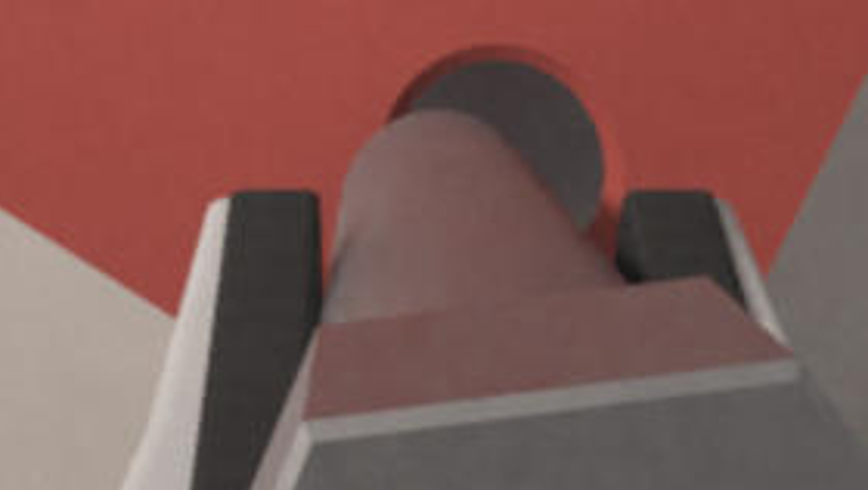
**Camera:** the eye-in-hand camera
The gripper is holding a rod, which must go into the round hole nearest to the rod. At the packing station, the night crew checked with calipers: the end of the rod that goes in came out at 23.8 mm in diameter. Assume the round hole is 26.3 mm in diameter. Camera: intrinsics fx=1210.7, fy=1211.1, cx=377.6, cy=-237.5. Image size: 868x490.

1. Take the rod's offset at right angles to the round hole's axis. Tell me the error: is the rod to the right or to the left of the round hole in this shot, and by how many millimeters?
To the left, 7 millimeters

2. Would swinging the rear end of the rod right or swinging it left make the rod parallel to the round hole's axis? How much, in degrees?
left, 4°

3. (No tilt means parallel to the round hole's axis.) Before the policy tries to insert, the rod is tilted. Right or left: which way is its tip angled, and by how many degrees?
Left, 4 degrees

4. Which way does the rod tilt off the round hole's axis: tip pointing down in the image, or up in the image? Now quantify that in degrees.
down, 1°

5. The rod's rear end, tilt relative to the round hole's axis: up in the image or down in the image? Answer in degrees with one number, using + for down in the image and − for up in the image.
-1

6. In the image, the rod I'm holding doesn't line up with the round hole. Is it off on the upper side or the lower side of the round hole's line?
lower

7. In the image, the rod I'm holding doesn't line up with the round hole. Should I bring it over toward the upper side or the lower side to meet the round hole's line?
upper

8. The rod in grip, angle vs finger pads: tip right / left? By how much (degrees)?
0°
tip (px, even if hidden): [439, 210]
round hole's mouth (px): [499, 170]
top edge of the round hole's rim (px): [497, 60]
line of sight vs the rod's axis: 11°
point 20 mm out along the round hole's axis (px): [504, 202]
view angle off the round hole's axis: 10°
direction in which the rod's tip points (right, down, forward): [0.00, 0.18, 0.98]

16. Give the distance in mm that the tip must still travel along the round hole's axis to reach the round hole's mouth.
Hard to tell when looking along the axis: about 0 to 8 mm. A look from the side would help.
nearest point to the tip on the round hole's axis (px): [500, 175]
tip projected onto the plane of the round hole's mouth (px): [439, 203]
